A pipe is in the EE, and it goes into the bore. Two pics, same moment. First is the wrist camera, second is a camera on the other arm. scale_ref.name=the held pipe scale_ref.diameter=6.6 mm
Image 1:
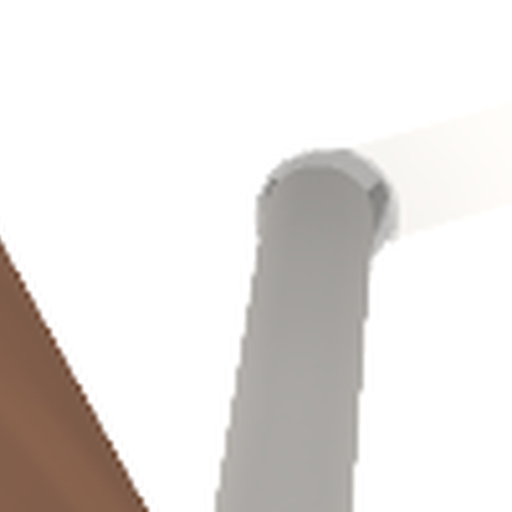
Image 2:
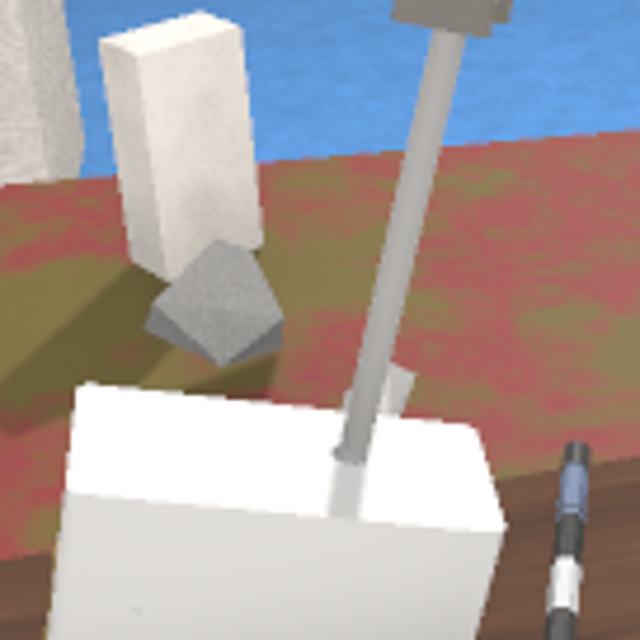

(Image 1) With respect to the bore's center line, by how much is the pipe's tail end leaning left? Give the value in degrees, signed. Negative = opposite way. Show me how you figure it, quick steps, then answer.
Leading end at (318, 219)
30 mm back along its center line: (297, 394)
If it were straight, that would be at (317, 398)
The difference has a component of 20.1 px left
At about 19.67 px/mm, that's 20.1 / 19.67 = 1.0 mm
Its tail end leans asin(1.0 / 30) = 2° that way, so its leading end points right
Final answer: 2

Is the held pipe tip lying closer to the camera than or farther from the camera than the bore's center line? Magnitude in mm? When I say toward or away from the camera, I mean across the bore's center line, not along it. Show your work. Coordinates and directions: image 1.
Image 1: leading end at (318, 219), bore at (326, 216)
Image 2: leading end at (354, 445), bore at (350, 453)
Let g be the gap along the axis, d the offset away from image 1's camera, and s the offset to the right in image 1
s ≈ -0.5 mm
In image 1 it looks 0.2 mm out along the axis: 0.3 g + 0.95 d = 0.2
In image 2 it looks 2.1 mm out along the axis: 0.86 g + 0.14 d - 0.5 s = 2.1
Solving: g = 2.2 mm, d = -0.5 mm
Final answer: 0.5 mm closer

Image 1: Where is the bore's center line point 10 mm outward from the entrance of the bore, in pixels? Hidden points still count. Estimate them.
(326, 269)

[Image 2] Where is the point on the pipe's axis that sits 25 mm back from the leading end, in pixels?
(378, 342)

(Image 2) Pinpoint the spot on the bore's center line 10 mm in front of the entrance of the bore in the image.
(358, 414)

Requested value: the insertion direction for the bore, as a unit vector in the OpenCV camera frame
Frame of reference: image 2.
[-0.20, 0.87, 0.46]

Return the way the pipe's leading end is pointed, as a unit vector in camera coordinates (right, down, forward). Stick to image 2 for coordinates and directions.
[-0.21, 0.88, 0.43]

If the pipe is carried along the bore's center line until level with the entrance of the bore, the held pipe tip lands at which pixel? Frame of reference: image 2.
(353, 453)

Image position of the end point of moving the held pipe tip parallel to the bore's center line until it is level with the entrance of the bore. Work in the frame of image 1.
(318, 208)

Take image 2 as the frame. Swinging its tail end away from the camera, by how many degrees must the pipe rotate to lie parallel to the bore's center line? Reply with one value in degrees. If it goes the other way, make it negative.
-2
